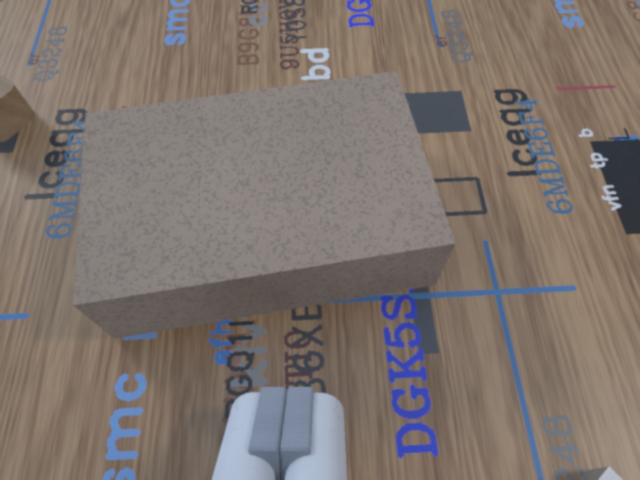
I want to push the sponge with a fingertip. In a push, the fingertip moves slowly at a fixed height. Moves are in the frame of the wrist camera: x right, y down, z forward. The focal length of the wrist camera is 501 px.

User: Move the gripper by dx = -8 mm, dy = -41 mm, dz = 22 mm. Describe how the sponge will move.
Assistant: It slides along with almost no turn.

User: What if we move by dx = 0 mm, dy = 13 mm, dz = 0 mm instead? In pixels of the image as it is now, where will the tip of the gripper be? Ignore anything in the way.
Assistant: (287, 462)

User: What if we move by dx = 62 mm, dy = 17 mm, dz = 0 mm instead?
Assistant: (532, 477)

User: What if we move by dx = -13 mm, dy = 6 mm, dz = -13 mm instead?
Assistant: (226, 458)

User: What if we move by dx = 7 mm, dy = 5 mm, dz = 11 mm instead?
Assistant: (314, 415)

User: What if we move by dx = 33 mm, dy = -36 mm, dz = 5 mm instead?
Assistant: (413, 266)
